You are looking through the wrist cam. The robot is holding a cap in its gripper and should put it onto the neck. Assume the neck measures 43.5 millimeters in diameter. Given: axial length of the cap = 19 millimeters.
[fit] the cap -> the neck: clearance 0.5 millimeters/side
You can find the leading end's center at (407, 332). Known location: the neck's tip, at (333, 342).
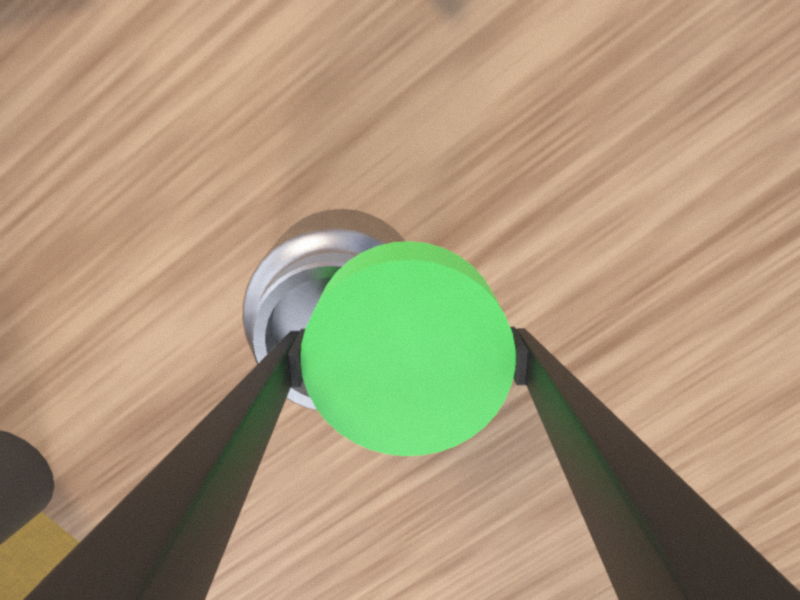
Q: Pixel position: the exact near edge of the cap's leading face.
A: (410, 241)
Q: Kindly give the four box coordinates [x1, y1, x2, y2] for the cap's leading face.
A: [315, 241, 500, 414]
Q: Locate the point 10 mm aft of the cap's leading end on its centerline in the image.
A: (407, 348)
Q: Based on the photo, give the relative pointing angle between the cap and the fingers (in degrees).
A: 0
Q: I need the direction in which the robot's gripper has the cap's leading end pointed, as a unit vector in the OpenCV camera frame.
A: [0.01, -0.31, 0.95]
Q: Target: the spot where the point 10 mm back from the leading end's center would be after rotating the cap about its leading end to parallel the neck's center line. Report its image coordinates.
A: (410, 348)
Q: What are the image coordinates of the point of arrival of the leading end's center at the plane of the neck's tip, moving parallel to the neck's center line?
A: (406, 325)
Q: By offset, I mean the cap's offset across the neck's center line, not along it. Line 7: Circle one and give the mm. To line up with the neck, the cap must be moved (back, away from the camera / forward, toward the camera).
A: Back, away from the camera, 5.0 mm
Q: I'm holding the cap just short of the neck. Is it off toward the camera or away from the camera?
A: It's off toward the camera.
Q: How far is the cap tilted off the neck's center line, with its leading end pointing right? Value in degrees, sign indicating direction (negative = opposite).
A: 4
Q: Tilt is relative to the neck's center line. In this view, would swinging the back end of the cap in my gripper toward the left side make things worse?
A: Yes
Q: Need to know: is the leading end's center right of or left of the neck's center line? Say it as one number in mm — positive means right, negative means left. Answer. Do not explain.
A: 19.3
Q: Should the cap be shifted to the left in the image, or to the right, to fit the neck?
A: It should be shifted to the left.
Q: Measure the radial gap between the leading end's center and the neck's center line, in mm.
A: 19.9
